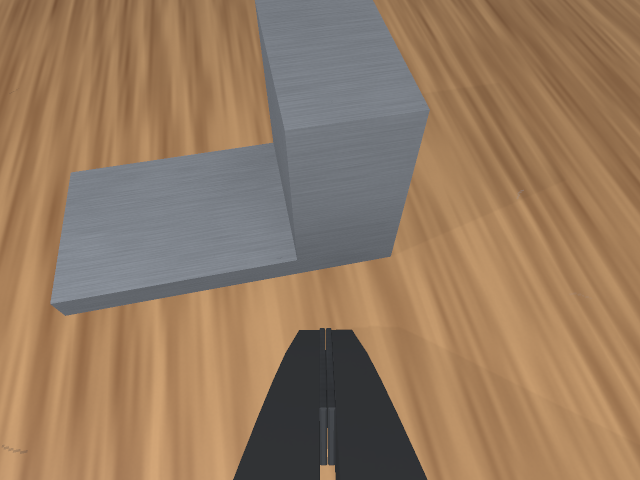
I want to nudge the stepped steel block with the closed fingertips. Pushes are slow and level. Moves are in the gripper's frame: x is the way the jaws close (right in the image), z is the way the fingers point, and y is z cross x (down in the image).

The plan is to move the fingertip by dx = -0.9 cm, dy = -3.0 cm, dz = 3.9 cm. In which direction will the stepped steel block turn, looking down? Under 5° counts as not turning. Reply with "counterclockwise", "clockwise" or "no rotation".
no rotation

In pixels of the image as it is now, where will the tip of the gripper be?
(298, 218)

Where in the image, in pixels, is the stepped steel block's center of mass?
(289, 162)
